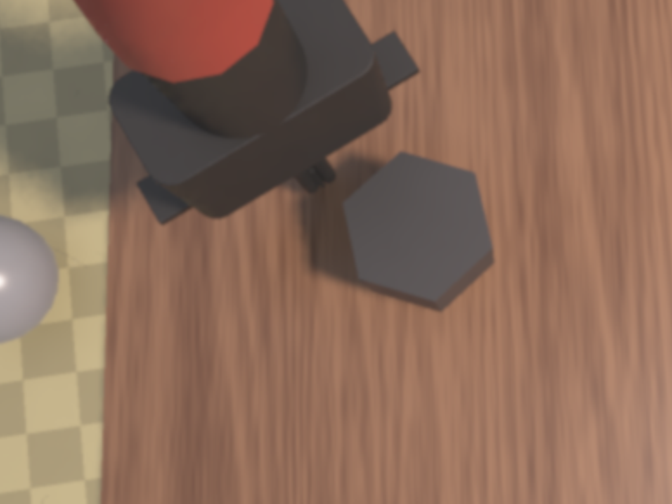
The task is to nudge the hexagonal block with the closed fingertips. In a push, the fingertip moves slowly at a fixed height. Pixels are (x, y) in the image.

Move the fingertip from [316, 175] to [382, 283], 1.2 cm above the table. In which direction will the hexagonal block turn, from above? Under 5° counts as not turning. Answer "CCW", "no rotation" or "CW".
CCW
